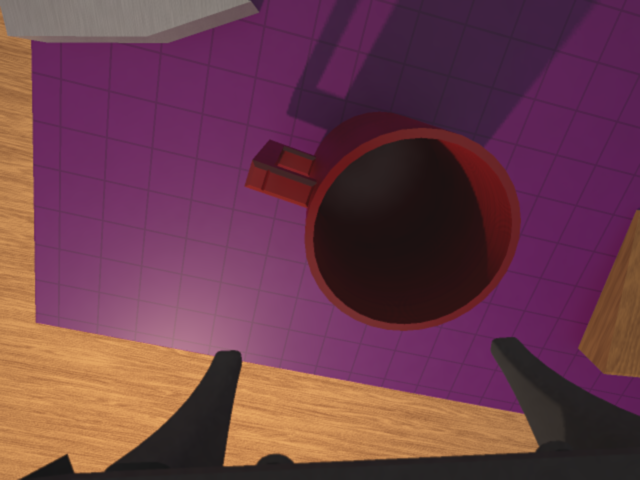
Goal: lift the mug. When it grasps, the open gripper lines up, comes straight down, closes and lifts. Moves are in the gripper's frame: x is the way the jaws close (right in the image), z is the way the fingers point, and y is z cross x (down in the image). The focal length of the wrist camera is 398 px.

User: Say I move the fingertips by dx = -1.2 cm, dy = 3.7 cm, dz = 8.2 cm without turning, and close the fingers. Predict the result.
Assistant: A finger hits the mug on the way in.

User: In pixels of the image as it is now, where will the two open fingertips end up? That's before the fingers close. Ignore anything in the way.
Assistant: [254, 313] and [386, 307]

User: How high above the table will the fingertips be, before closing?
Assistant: 8.5 cm

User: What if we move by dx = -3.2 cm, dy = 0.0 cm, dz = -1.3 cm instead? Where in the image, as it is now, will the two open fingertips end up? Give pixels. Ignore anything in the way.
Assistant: [91, 399] and [372, 386]

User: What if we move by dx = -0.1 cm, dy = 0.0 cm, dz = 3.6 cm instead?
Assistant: [257, 290] and [444, 281]

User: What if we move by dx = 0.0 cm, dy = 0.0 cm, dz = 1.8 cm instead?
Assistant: [252, 319] and [466, 309]

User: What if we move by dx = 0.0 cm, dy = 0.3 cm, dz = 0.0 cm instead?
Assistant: [243, 366] and [489, 354]
